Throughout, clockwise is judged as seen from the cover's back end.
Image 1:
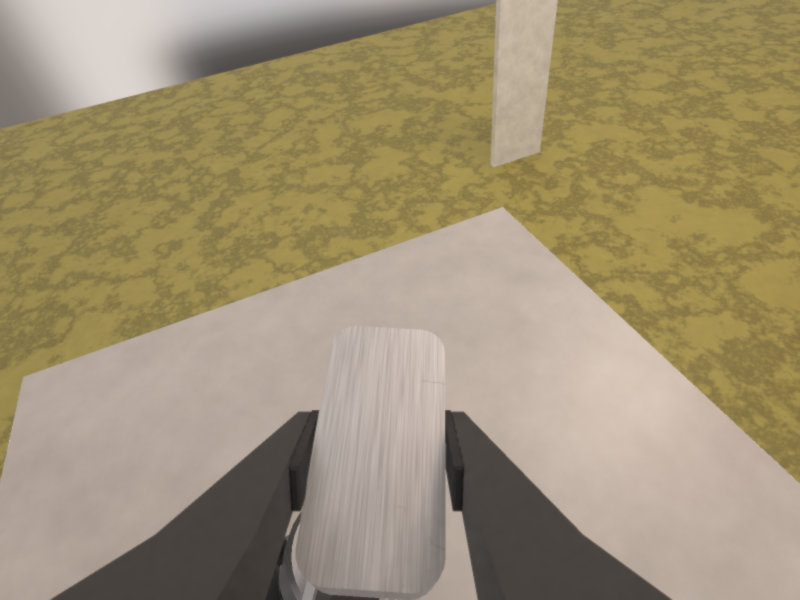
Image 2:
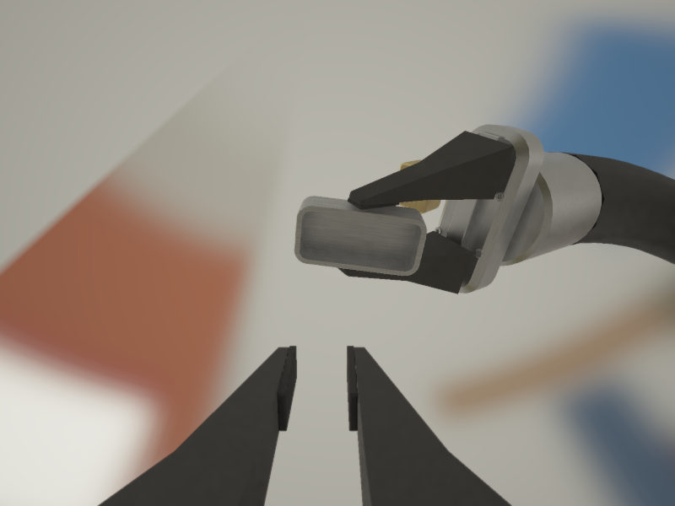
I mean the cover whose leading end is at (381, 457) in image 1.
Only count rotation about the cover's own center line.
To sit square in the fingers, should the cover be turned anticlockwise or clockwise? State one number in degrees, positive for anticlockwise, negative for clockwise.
3.2
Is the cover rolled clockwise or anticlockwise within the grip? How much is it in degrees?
3.2° clockwise
